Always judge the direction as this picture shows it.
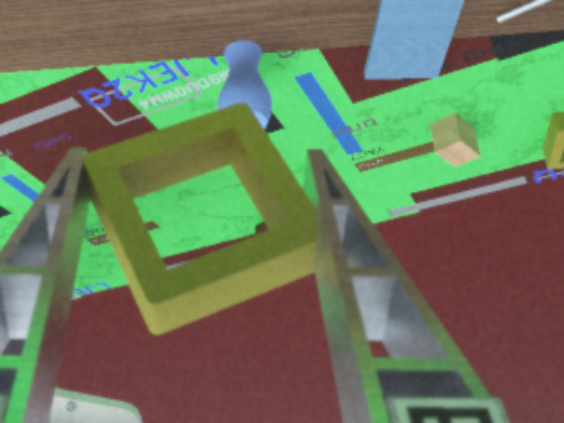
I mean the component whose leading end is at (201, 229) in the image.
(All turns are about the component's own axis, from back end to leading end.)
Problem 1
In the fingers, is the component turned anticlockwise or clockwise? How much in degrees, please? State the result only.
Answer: anticlockwise, 24°
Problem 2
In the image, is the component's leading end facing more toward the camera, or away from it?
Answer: away
